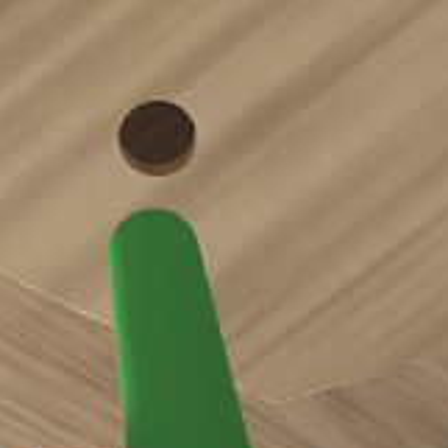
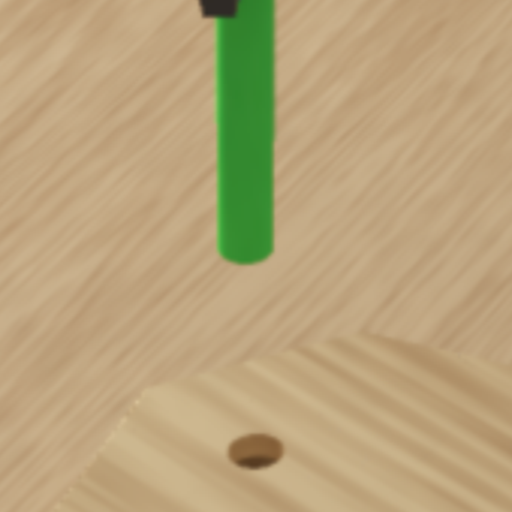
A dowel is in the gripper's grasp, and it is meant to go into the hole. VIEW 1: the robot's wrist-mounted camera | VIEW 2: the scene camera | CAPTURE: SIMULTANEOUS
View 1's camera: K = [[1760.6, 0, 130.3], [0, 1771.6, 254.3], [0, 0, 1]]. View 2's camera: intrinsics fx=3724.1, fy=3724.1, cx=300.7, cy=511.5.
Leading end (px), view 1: (153, 252)
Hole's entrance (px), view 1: (157, 138)
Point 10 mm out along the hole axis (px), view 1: (159, 163)
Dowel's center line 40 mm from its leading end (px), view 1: (180, 410)
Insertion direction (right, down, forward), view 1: [-0.01, -0.35, 0.94]
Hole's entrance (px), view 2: (255, 451)
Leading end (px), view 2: (245, 247)
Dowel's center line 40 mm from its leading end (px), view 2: (245, 34)
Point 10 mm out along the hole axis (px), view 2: (253, 403)
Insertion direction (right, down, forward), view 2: [0.04, 0.78, 0.63]
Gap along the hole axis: 0.0399 m
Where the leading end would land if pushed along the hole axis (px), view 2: (256, 446)
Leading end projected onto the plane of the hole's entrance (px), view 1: (147, 137)
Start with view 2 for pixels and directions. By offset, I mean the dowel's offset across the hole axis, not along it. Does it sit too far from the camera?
Yes.
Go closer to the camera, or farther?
Closer.
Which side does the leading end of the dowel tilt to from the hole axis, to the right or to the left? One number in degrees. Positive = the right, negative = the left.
-2
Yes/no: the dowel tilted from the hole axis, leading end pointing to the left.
Yes
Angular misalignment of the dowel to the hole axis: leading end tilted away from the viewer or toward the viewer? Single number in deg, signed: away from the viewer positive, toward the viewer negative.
2
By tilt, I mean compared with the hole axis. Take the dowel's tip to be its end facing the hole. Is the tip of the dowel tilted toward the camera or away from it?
away
